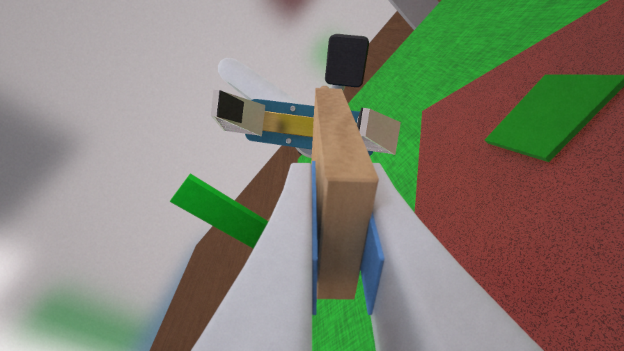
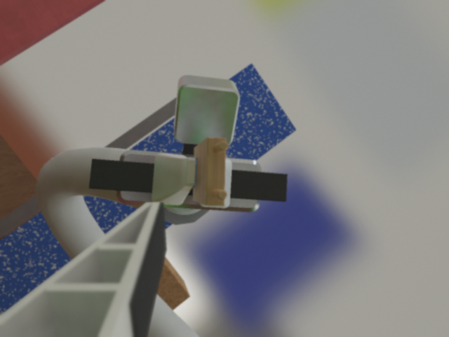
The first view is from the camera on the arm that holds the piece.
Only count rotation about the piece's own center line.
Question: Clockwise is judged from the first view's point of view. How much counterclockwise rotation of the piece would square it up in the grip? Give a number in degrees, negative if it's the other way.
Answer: 3
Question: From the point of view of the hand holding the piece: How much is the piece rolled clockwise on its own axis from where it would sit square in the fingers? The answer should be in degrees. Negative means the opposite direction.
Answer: 3
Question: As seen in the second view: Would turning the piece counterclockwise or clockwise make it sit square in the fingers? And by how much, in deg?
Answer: Clockwise, 3 deg
